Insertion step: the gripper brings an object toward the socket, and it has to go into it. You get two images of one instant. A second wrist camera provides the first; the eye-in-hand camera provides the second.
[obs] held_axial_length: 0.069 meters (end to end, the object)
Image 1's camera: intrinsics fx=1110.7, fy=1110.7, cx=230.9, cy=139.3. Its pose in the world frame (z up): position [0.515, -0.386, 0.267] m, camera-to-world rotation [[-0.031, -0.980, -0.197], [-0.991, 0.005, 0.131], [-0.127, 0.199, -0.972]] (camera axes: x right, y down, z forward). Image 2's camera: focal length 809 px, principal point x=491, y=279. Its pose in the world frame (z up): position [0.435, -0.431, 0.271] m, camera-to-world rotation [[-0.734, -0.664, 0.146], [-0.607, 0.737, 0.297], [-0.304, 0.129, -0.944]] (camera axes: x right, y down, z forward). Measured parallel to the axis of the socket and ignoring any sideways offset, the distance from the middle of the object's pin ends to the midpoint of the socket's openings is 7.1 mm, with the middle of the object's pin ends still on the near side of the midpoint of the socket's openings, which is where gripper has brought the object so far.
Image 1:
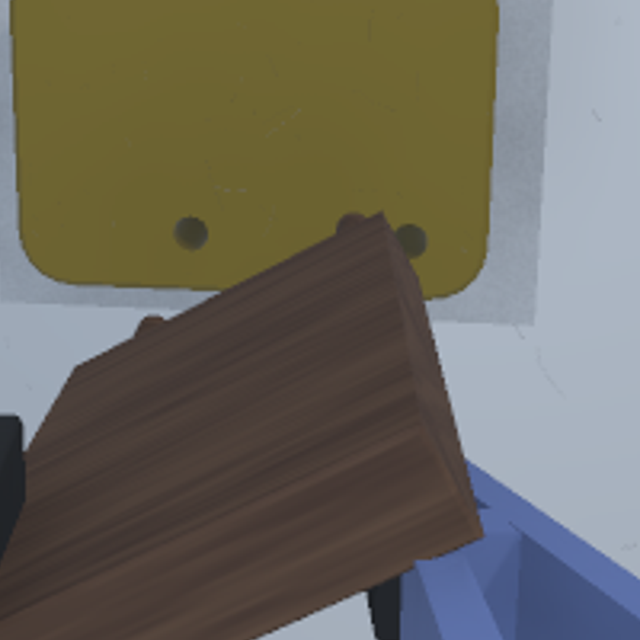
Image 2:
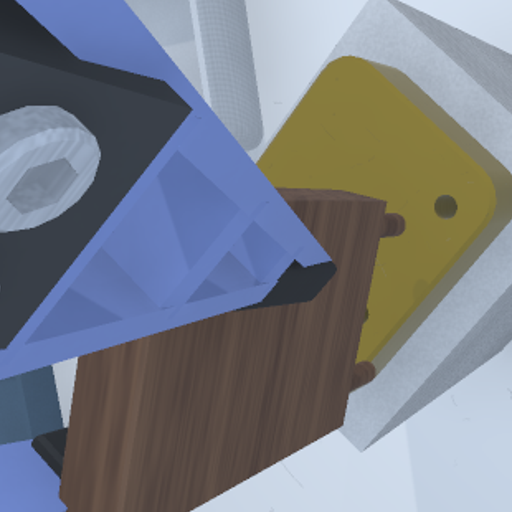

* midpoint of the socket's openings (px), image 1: x=298, y=237
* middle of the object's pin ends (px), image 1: x=252, y=279
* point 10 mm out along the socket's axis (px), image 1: x=293, y=260
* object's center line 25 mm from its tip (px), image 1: x=236, y=353
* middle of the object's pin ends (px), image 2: x=381, y=299
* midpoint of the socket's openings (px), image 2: x=400, y=261
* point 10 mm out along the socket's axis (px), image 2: x=378, y=267
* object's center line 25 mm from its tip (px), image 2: x=315, y=316
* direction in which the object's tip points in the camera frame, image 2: [0.29, -0.09, 0.95]
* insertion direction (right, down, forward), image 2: [0.30, -0.13, 0.94]
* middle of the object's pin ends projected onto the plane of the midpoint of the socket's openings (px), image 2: x=397, y=293
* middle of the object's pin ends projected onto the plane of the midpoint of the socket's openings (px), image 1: x=258, y=262
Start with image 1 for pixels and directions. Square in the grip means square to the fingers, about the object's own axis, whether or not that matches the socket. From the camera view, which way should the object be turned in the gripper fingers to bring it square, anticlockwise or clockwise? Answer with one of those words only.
clockwise
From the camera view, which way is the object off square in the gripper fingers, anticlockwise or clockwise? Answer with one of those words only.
anticlockwise
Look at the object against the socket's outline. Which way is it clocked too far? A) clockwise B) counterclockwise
B
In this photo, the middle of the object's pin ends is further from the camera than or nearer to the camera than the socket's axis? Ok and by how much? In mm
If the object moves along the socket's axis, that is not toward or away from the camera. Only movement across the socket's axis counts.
4.8 mm further
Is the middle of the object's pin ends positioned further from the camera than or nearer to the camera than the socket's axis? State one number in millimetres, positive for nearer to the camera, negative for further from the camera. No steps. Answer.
-4.8
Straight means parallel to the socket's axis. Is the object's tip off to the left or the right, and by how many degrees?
The left, 2°
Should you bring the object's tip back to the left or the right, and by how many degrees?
The right, 2°
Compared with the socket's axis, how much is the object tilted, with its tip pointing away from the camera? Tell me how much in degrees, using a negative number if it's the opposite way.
1
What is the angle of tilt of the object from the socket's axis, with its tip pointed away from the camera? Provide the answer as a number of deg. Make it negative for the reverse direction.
1
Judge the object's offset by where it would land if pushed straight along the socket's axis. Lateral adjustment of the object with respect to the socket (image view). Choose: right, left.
Right
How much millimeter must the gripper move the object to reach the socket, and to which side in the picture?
4.2 mm to the right
